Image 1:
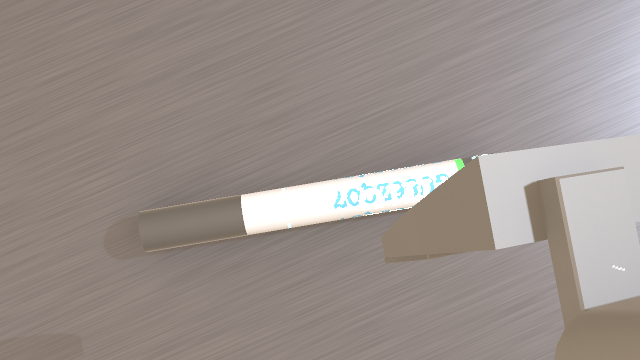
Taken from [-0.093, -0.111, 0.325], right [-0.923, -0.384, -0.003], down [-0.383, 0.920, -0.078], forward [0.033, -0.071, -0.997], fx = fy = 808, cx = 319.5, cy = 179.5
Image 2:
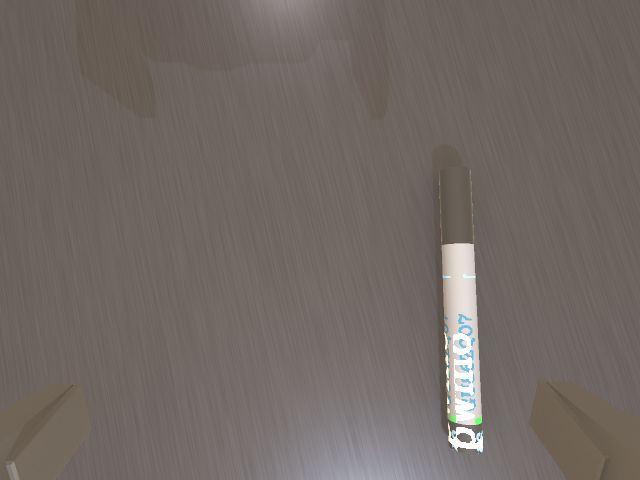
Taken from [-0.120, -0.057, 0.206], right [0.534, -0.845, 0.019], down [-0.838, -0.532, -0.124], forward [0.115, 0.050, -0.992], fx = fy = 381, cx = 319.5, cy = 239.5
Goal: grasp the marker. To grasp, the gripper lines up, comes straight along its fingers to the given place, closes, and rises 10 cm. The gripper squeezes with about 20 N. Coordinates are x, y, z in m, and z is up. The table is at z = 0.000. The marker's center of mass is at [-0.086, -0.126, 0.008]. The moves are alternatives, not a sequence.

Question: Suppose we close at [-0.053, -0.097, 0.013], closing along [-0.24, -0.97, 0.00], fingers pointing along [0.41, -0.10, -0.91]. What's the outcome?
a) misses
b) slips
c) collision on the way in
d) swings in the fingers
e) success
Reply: b

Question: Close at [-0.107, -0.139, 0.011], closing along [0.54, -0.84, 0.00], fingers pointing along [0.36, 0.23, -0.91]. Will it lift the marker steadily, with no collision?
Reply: Yes.

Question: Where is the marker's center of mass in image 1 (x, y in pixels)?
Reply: [319, 202]

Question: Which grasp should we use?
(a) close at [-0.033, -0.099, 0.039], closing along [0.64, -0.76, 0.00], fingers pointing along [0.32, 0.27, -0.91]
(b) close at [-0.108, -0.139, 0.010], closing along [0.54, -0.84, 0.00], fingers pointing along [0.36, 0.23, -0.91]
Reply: (b)

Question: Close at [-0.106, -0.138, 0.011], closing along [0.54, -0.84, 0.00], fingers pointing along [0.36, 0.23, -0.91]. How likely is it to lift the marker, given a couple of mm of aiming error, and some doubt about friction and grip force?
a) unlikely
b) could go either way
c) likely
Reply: c

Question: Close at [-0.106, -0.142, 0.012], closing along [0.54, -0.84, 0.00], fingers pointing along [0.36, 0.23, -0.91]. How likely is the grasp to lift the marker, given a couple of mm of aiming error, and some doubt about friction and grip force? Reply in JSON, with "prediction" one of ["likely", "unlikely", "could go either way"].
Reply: {"prediction": "could go either way"}

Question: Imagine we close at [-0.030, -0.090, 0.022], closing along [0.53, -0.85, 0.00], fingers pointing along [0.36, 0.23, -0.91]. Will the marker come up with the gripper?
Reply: No

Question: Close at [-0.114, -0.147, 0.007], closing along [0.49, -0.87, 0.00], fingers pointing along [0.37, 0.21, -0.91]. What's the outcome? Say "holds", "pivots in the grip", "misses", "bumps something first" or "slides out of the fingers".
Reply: holds
